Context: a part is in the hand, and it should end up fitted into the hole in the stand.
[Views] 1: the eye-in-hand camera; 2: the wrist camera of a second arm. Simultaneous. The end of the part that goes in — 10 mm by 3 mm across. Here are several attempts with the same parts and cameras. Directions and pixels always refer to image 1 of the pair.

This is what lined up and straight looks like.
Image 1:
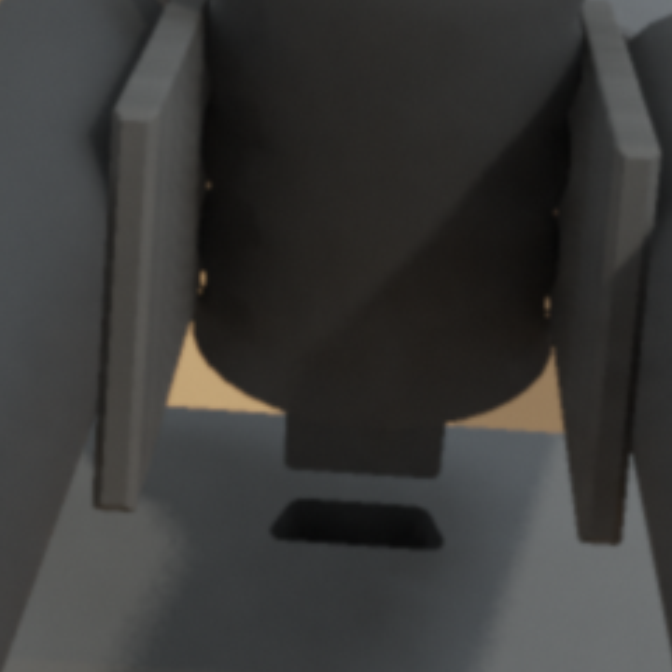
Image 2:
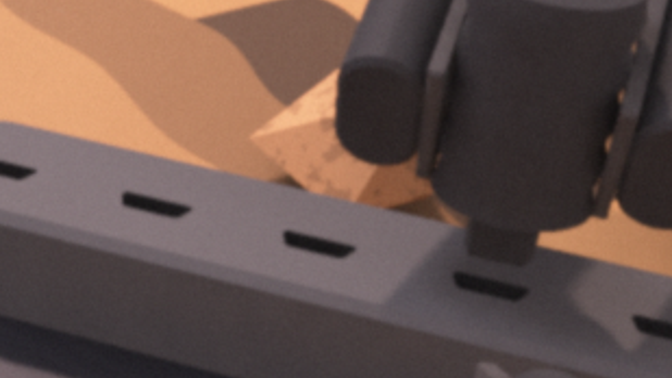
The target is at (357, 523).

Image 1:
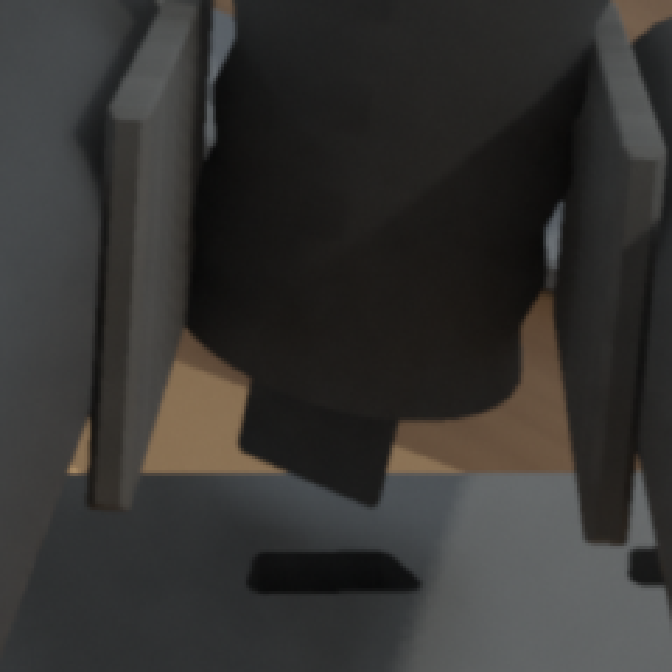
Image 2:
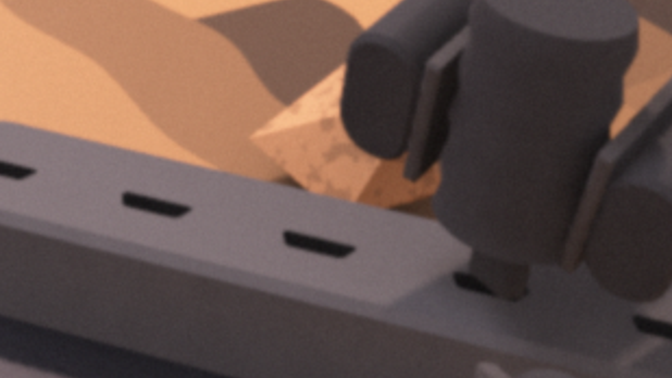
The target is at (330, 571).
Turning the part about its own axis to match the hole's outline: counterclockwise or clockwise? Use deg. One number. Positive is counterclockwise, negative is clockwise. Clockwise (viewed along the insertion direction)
41
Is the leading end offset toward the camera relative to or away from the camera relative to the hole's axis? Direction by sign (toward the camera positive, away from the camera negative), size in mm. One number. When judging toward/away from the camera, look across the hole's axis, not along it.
-4.3

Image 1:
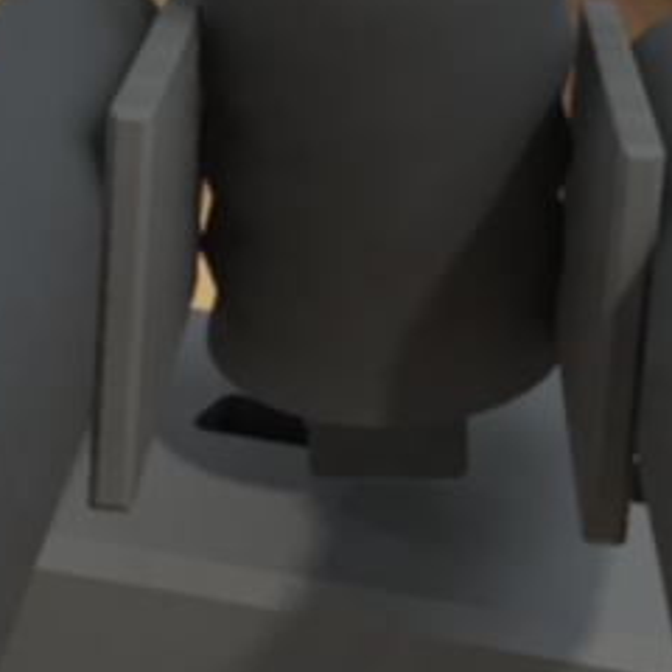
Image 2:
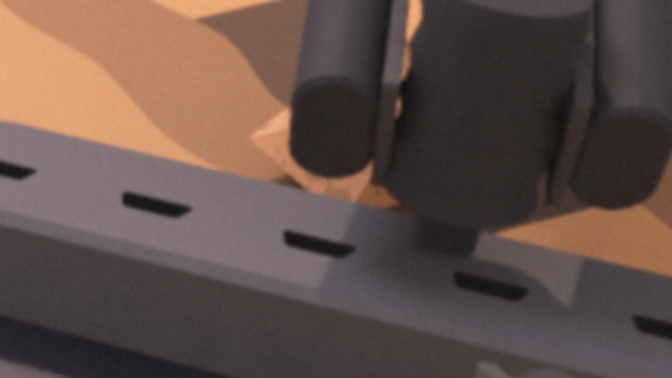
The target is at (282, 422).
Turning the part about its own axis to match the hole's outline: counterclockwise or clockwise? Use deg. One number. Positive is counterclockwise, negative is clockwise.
-10
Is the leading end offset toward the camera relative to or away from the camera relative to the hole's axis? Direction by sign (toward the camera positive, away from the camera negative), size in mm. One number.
5.9

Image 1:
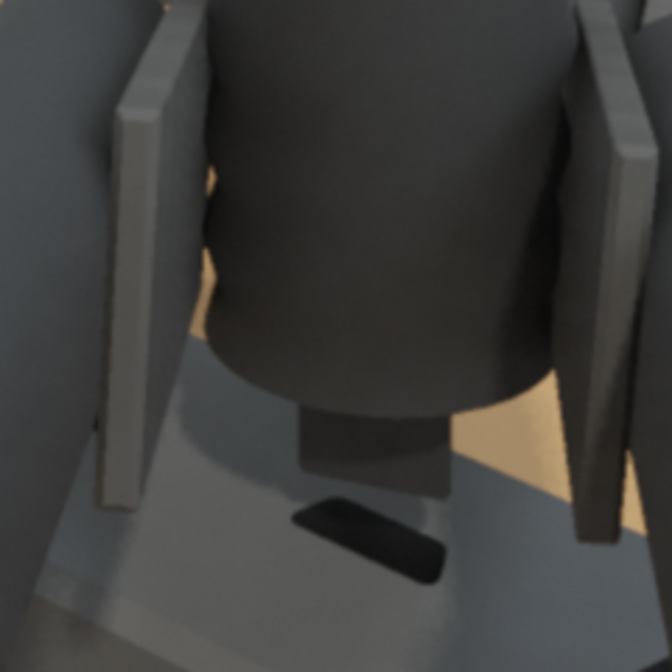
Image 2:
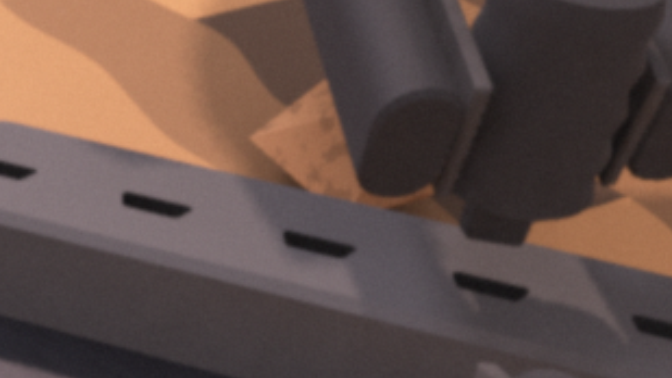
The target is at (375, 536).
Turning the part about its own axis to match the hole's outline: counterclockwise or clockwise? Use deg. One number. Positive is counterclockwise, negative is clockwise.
-14
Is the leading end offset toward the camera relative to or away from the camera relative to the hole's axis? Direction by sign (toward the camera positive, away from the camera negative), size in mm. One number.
2.3
